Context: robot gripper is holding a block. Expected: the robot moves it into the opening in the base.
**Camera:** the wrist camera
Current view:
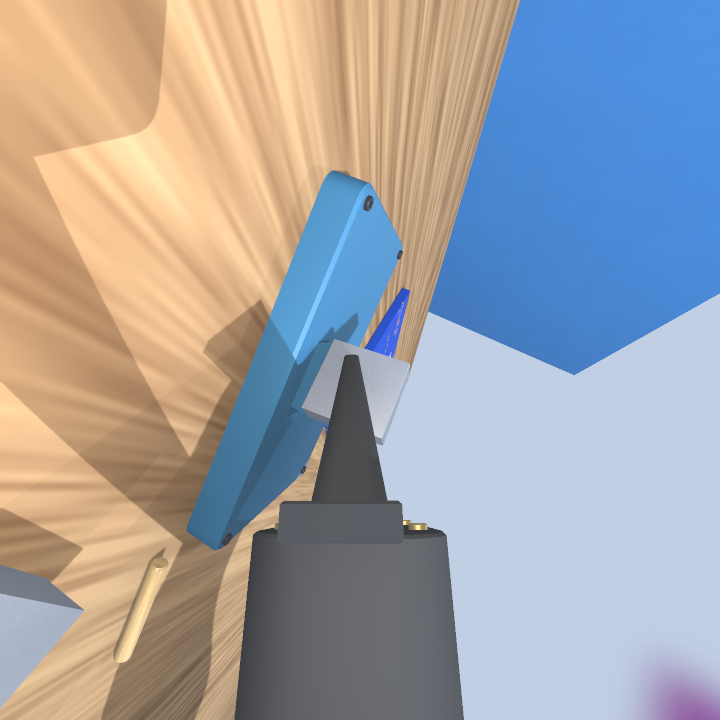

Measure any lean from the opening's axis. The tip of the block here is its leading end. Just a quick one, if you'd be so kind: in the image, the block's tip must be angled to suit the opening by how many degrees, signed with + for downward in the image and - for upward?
-7°
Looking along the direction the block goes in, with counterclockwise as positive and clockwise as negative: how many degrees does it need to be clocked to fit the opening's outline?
30°
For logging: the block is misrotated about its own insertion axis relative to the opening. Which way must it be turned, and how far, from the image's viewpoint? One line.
counterclockwise 30 degrees
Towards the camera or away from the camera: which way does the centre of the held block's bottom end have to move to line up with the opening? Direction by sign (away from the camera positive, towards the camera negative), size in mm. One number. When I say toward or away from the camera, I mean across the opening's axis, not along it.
1
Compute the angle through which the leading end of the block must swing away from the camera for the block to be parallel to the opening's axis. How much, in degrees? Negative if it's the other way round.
-3
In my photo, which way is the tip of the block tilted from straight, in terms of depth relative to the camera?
Away from the camera
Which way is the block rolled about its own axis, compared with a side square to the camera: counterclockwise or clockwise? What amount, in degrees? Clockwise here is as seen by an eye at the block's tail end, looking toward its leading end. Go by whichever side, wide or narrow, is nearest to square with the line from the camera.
clockwise, 17°
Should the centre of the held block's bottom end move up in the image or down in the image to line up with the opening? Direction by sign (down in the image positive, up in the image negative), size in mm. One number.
3
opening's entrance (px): (309, 380)
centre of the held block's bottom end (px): (320, 377)
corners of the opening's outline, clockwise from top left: (318, 344), (331, 343), (301, 412), (286, 420)
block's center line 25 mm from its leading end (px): (384, 400)
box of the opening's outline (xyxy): [286, 343, 331, 420]
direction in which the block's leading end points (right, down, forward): [-0.92, -0.31, 0.25]
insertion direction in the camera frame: [-0.88, -0.43, 0.22]
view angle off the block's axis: 72°
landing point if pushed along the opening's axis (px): (312, 373)
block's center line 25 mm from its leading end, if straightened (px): (381, 409)
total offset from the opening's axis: 3 mm
